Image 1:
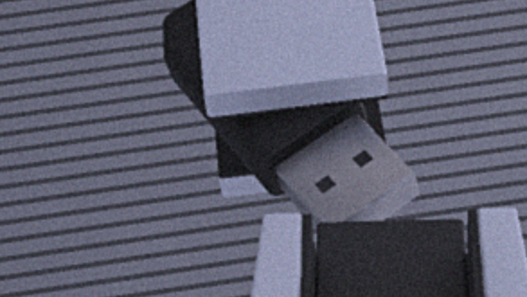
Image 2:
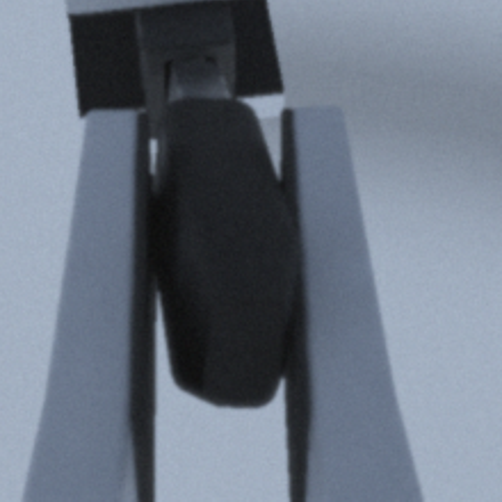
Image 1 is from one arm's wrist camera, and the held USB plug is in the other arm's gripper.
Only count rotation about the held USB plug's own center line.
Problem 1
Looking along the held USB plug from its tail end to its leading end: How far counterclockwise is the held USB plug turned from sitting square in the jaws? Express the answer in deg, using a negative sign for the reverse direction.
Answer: -7

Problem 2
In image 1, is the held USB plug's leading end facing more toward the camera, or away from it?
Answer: toward

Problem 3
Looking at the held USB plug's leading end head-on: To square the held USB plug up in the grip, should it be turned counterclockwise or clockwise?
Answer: clockwise

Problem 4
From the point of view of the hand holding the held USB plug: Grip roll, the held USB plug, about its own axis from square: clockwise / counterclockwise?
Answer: clockwise
